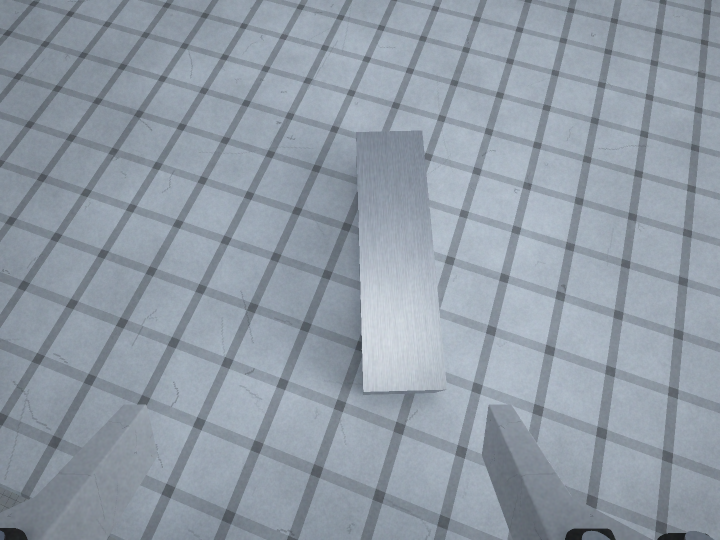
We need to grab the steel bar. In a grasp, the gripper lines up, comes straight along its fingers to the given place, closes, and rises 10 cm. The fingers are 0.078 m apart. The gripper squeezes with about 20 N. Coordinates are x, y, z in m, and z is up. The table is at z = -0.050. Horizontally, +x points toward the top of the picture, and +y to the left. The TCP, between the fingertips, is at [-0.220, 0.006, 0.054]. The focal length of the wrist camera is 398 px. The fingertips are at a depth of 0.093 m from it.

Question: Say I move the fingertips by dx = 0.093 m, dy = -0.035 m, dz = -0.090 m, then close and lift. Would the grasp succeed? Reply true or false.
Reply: true

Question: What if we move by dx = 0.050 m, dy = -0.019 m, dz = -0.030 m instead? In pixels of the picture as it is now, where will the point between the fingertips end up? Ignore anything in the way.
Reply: [387, 273]

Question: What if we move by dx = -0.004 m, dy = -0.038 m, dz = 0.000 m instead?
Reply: [483, 450]

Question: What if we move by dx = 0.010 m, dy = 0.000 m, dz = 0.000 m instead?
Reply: [320, 386]

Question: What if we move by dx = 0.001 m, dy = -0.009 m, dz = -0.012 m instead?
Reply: [358, 425]
